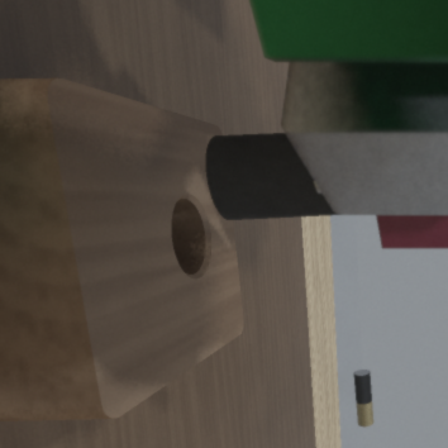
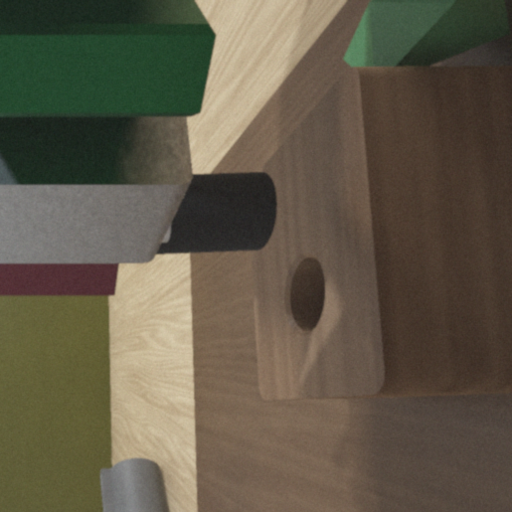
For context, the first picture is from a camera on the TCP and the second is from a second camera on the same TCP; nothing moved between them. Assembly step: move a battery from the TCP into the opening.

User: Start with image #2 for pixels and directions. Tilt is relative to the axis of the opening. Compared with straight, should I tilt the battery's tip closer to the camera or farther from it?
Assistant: Closer to the camera.
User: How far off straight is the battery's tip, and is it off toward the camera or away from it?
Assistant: 2°, away from the camera
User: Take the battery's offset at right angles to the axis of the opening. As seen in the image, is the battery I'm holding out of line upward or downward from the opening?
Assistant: upward
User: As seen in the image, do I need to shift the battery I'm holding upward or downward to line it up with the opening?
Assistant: downward
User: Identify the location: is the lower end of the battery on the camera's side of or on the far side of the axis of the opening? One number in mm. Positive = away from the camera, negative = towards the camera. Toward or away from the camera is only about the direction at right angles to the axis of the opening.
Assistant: -6.4
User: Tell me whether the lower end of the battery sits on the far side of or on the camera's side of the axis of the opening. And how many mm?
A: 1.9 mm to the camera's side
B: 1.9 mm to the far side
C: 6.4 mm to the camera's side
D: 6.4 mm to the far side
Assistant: C
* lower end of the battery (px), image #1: (221, 178)
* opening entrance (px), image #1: (193, 236)
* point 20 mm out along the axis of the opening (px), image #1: (292, 234)
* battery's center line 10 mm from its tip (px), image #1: (279, 176)
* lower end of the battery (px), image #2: (260, 211)
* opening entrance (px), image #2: (303, 294)
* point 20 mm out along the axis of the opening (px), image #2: (207, 296)
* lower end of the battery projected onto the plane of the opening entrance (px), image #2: (326, 210)
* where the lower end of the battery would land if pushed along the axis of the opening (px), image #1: (148, 180)
